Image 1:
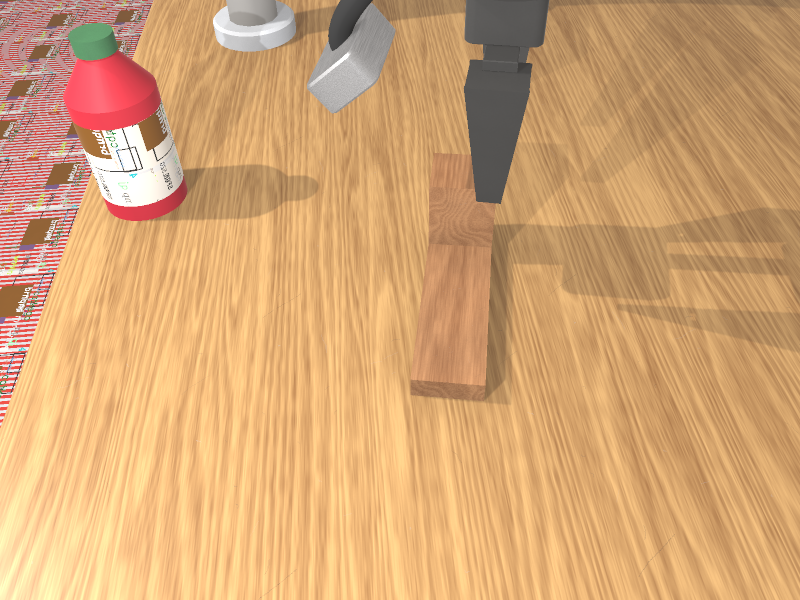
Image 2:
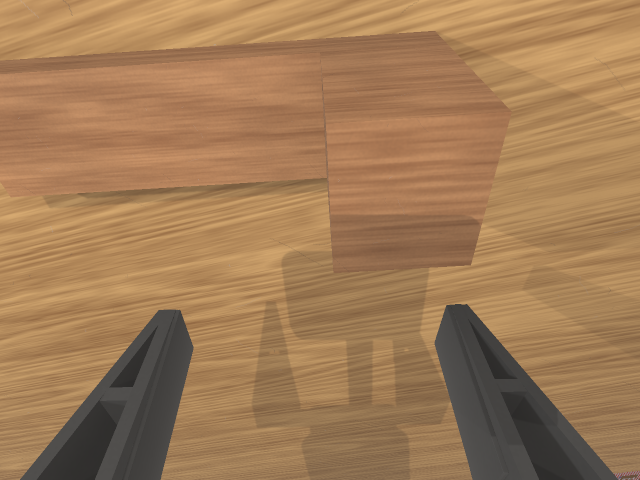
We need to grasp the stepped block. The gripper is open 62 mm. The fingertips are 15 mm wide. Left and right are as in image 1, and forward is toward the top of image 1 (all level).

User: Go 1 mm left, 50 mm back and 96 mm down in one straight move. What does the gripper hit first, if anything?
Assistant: The stepped block
